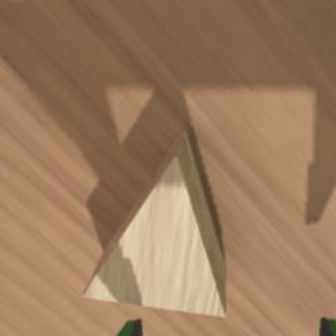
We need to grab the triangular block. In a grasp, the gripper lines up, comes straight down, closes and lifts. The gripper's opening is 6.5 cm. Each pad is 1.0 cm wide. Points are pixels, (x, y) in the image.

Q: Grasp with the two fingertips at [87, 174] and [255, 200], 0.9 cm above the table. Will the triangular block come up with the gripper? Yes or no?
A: Yes
